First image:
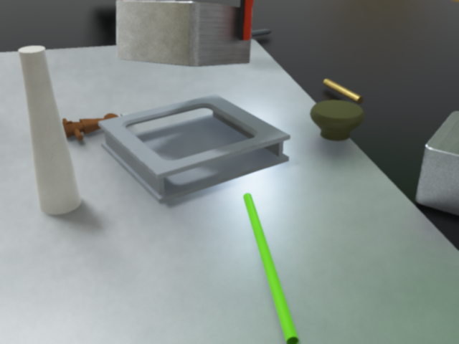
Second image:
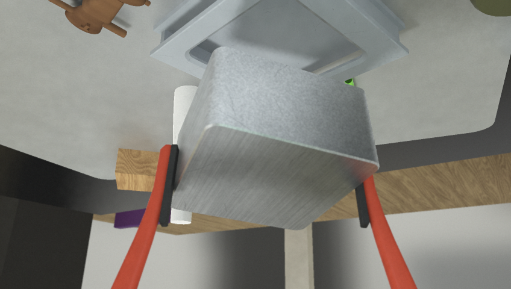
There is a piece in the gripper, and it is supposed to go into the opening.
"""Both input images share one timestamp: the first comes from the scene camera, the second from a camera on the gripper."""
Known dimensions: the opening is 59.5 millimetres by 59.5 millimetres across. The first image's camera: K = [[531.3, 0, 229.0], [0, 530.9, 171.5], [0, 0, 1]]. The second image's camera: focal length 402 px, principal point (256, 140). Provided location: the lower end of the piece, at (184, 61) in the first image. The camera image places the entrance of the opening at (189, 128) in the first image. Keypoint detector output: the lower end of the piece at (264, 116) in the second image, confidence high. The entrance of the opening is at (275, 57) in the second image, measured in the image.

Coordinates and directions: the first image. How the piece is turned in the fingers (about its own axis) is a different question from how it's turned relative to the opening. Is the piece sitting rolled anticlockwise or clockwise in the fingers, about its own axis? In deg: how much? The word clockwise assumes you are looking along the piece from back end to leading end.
Clockwise, 23°

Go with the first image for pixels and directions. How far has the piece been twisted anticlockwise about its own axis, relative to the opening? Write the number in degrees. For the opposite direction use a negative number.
23

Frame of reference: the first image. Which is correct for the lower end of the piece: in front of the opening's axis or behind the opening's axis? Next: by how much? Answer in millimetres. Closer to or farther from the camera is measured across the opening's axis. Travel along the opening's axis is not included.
Behind, 14.5 mm

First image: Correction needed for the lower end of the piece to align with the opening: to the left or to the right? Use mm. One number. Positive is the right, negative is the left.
0.8

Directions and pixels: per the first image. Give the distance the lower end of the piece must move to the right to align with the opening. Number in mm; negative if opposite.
0.8

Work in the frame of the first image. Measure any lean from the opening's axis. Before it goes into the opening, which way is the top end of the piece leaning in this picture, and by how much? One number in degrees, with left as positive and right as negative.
-4°

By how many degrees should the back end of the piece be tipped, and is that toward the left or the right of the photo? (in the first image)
4°, toward the left.

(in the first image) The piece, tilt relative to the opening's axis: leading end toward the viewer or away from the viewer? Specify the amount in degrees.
Toward, 13°

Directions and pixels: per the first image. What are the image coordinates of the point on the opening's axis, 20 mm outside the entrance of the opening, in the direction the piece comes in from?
(187, 96)

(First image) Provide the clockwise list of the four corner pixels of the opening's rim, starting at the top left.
(122, 123), (206, 103), (258, 134), (167, 160)

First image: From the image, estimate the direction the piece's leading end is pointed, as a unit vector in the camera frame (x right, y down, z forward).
[-0.05, 0.96, 0.26]

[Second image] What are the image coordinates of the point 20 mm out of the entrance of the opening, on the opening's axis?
(276, 95)

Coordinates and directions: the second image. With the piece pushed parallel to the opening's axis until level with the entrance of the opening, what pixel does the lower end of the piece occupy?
(265, 39)

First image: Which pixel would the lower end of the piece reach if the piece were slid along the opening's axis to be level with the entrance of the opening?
(187, 119)

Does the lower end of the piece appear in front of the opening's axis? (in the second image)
Yes
